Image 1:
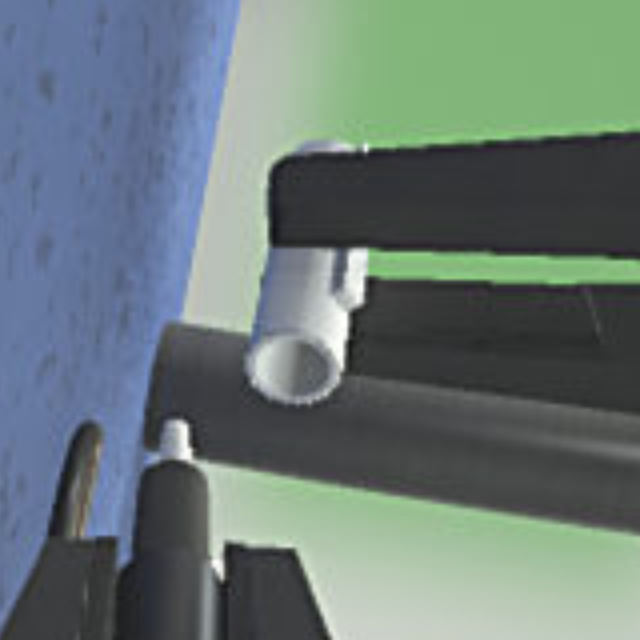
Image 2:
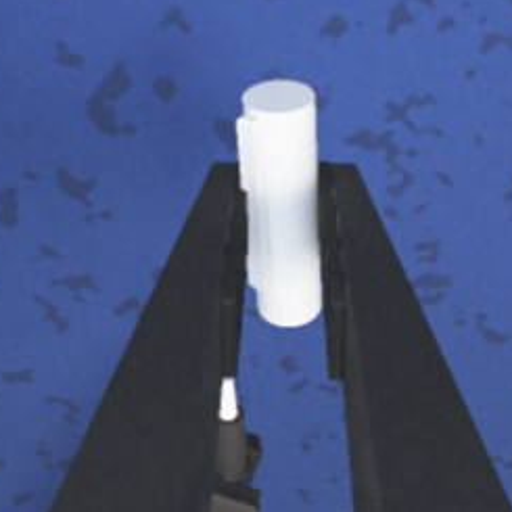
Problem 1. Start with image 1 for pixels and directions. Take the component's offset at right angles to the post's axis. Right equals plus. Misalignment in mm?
13.1 mm
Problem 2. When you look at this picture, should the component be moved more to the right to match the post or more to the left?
left
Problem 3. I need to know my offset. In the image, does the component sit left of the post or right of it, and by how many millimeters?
Right of it, 13.1 mm
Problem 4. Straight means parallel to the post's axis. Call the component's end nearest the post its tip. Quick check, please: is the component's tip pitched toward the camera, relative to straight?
No
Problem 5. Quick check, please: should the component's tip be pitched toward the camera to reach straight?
Yes
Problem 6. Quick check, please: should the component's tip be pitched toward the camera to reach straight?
Yes
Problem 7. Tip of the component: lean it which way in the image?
Right
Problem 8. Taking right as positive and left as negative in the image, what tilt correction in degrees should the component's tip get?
8°
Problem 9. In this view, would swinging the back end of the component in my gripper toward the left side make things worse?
No
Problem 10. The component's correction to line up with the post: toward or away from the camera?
Toward
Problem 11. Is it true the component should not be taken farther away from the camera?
Yes
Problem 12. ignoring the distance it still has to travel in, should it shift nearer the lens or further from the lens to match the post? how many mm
nearer the lens, 13.6 mm
